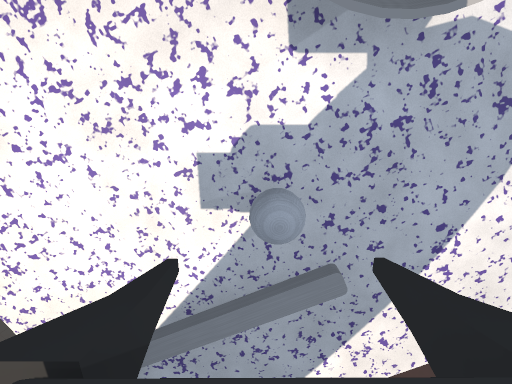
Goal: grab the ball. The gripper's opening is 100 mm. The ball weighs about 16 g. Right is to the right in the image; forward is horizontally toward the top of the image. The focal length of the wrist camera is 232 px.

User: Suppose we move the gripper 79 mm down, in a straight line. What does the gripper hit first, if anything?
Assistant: The table
